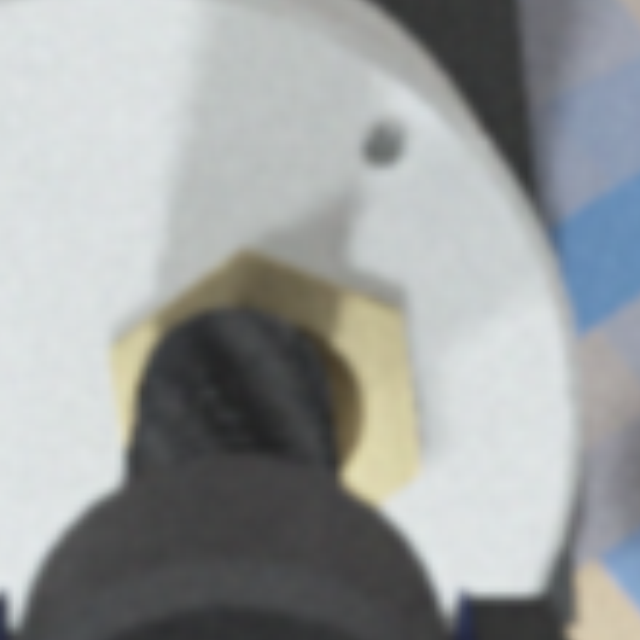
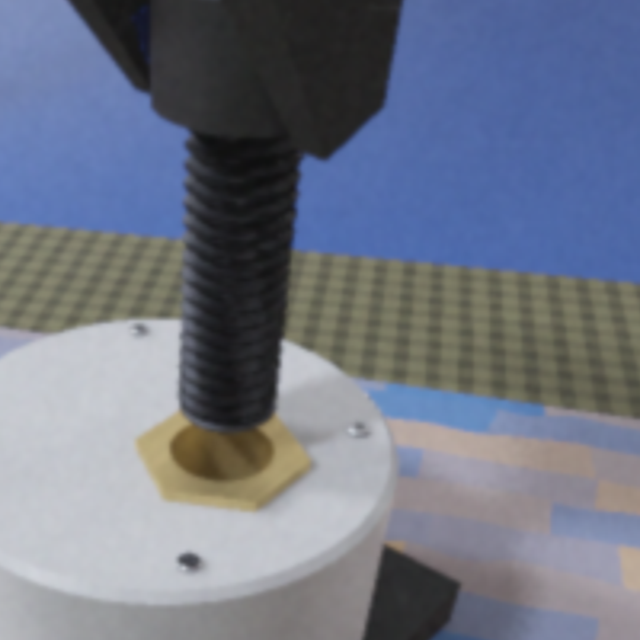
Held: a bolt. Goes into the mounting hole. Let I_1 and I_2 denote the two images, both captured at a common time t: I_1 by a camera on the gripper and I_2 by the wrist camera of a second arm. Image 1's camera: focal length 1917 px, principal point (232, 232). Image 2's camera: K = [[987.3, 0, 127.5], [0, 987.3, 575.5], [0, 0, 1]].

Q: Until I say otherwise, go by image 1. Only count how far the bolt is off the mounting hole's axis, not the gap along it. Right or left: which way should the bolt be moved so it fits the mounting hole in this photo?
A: right

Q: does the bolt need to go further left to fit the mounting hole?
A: no

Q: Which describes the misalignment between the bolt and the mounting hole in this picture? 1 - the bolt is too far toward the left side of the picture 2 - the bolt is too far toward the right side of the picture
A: 1

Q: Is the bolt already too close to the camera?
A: Yes
